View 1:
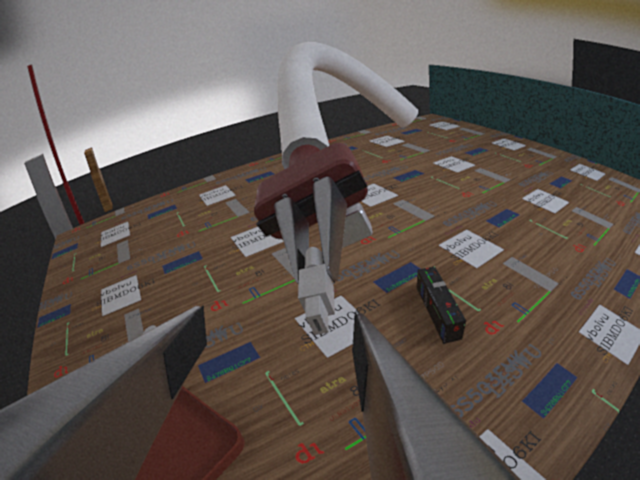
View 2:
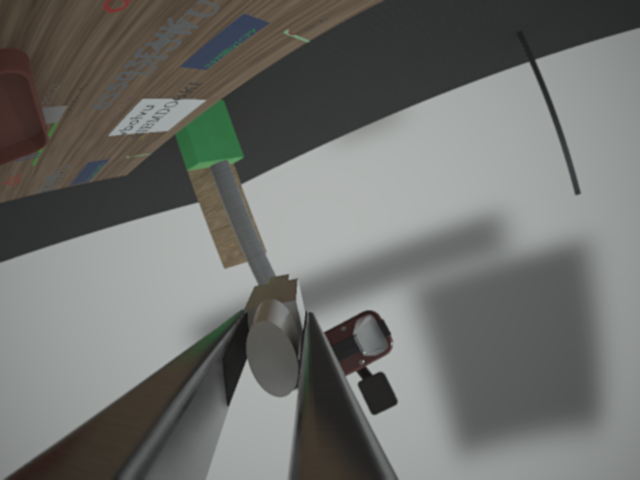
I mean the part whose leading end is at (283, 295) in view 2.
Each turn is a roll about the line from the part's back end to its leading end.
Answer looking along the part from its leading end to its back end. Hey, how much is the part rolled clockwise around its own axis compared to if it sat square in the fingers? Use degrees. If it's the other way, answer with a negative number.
+11.7
